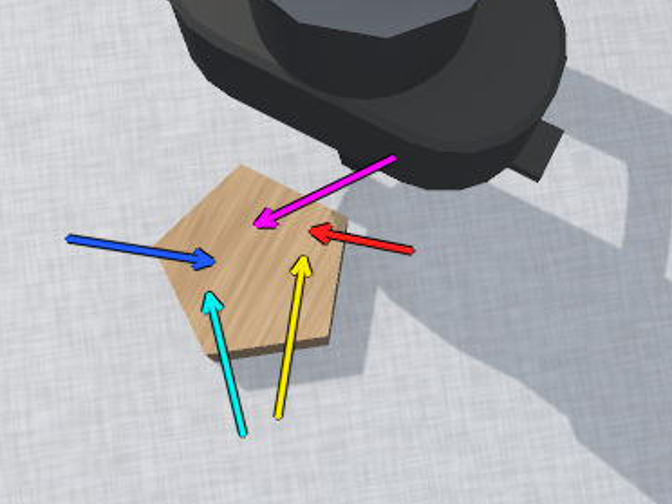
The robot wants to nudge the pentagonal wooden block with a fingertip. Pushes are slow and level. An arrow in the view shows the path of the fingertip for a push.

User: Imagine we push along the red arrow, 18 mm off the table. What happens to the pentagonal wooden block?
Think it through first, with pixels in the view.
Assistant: The push goes from (411, 250) to (313, 231).
In the view, it goes mostly left.
The center of mass is at (258, 270).
The push's line passes above the center of mass.
Pushing left, above the center of mass, turns it counterclockwise.
Answer: It slides, and turns counterclockwise by about 15° (seen from above).
